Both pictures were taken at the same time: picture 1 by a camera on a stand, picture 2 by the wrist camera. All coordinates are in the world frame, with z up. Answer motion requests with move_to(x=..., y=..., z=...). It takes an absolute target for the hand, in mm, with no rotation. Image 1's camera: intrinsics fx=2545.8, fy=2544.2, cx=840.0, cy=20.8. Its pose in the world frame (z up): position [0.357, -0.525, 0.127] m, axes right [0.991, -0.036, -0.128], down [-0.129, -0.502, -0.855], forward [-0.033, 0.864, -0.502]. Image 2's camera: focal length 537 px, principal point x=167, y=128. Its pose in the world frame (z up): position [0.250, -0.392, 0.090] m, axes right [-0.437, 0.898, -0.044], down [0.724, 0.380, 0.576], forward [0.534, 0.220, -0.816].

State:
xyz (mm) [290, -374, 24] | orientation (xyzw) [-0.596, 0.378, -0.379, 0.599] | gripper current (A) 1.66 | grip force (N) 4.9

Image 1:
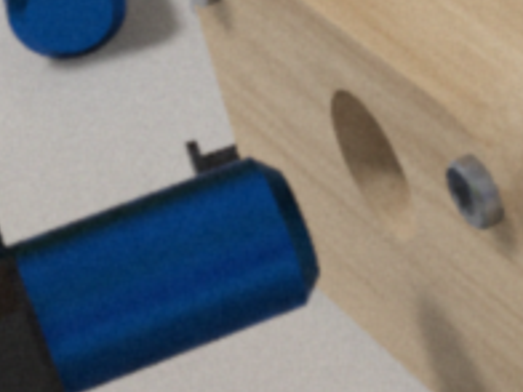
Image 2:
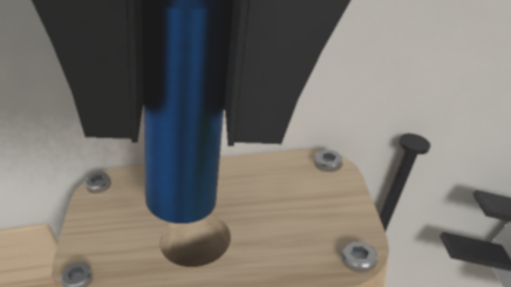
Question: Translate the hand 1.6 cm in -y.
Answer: move_to(x=290, y=-390, z=24)
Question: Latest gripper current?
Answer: 1.66 A
